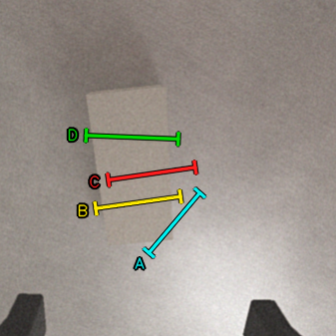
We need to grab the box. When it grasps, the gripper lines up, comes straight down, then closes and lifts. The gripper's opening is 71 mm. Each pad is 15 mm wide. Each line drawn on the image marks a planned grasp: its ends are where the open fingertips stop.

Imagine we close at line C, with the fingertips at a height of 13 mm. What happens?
A finger hits the box on the way in.
